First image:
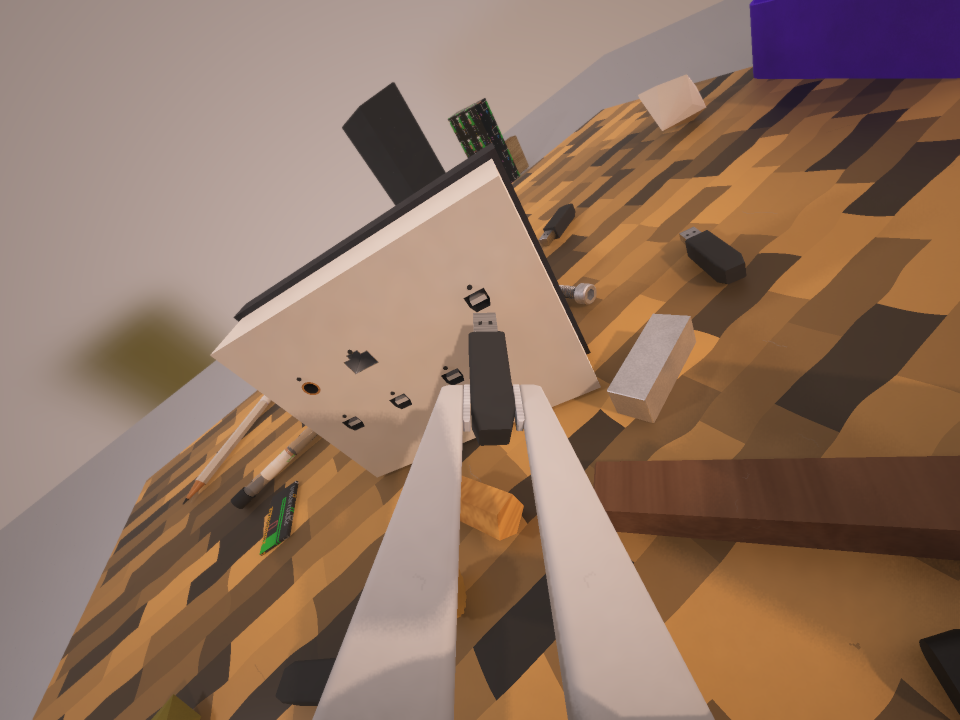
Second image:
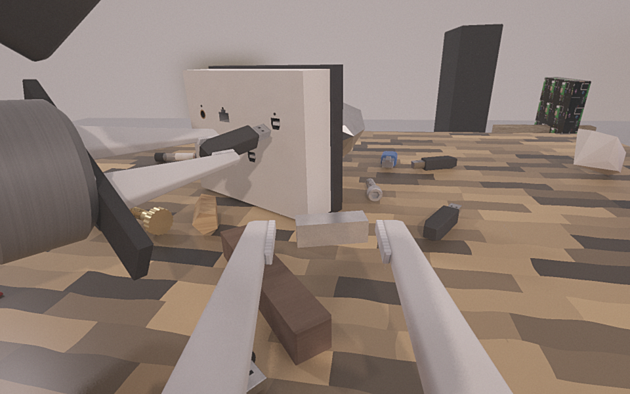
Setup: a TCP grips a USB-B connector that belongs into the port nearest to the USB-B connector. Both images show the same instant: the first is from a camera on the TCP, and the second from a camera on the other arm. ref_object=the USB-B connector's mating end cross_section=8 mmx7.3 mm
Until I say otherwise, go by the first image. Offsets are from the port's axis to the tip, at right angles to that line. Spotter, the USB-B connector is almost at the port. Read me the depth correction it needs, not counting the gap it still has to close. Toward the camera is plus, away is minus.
+3 mm

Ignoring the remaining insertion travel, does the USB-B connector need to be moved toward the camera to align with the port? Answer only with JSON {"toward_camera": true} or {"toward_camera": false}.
{"toward_camera": true}

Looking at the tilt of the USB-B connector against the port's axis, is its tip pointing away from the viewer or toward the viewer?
Toward

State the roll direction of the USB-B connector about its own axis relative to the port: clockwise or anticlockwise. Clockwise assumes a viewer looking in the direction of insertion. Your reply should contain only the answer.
Clockwise

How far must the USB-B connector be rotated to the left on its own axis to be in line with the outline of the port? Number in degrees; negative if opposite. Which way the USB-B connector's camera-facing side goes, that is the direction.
30
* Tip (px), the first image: (484, 320)
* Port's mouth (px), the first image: (478, 301)
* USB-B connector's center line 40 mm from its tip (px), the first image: (492, 411)
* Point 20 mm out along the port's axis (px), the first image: (481, 331)
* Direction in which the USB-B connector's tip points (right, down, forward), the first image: [-0.05, -0.73, 0.68]
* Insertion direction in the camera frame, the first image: [-0.05, -0.63, 0.78]
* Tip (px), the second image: (266, 131)
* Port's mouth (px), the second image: (275, 123)
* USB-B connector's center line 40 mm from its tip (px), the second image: (216, 150)
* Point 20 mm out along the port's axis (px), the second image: (253, 128)
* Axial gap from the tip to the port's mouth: 9 mm
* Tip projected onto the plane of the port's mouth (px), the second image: (275, 129)
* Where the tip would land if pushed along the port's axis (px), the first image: (482, 308)

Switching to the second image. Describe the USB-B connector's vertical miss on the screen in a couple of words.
Too far down

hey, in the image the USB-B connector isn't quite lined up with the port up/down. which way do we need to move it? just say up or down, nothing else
up
